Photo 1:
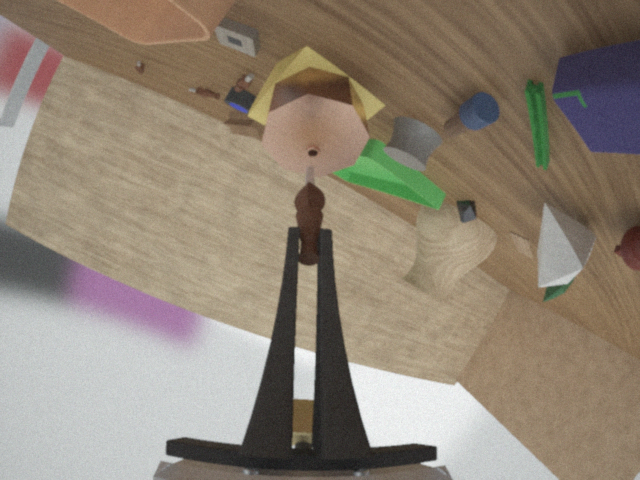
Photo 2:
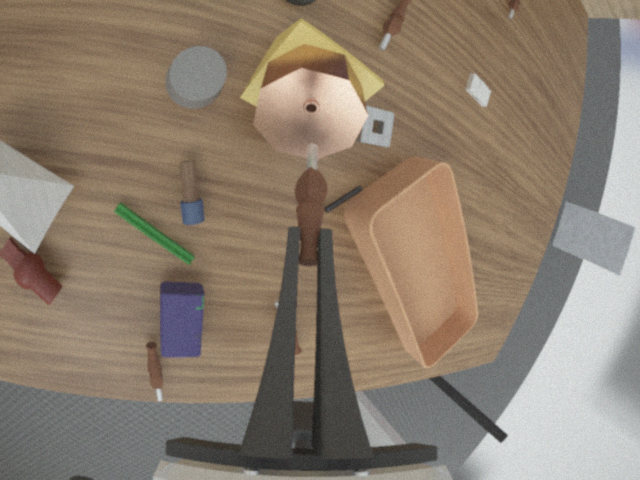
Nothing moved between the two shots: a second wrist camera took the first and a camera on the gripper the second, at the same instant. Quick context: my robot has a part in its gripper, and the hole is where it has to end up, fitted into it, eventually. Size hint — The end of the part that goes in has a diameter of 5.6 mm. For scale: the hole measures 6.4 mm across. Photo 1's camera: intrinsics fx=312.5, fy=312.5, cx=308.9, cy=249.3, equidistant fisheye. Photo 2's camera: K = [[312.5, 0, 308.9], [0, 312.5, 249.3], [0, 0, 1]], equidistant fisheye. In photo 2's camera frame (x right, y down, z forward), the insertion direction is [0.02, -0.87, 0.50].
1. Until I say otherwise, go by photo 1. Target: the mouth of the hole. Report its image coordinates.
(312, 153)
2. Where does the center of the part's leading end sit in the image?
(310, 169)
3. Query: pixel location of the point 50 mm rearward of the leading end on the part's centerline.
(309, 232)
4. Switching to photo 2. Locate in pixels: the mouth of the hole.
(311, 108)
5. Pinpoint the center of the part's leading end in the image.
(312, 146)
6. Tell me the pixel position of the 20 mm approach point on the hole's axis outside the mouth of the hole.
(310, 129)
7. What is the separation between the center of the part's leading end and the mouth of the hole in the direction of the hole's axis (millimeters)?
24 mm
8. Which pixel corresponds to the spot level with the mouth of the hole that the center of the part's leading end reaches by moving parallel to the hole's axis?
(313, 120)
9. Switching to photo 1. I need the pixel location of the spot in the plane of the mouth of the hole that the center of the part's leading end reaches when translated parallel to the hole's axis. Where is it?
(311, 142)
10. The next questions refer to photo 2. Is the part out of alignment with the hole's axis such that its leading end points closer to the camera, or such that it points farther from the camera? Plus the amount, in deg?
Closer, 9°
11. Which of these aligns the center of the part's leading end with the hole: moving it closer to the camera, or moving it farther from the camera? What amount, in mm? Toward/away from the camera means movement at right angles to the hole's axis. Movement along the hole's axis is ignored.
Closer, 9 mm
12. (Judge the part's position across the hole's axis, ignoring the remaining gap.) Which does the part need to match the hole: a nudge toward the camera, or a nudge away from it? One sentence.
It needs a nudge toward the camera.
